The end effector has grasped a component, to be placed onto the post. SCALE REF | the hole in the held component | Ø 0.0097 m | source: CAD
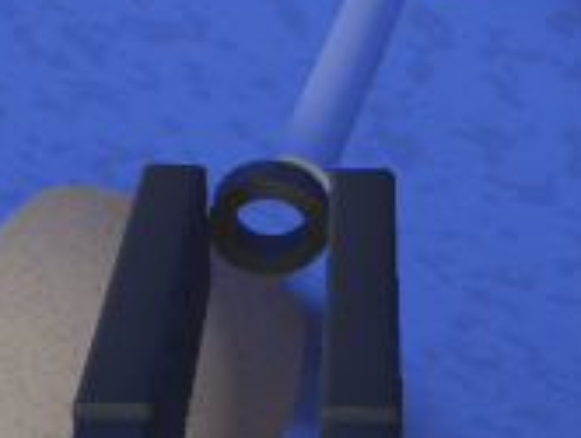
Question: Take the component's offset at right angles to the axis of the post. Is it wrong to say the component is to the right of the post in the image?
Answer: Yes
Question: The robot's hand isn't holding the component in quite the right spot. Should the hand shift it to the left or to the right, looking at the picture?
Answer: It should shift it to the right.
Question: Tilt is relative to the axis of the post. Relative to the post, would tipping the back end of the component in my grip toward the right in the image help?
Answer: No
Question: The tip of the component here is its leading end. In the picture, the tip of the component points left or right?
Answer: left
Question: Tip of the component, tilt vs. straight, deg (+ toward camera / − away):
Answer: -24°
